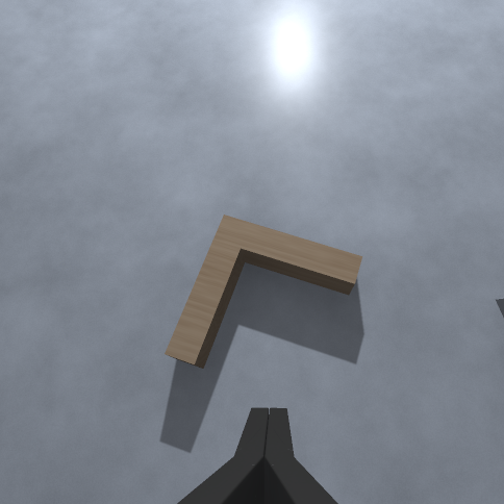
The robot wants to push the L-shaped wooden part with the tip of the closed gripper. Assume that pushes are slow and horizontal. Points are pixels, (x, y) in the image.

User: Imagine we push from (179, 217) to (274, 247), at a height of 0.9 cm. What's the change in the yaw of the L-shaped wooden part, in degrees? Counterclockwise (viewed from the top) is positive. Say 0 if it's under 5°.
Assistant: -29
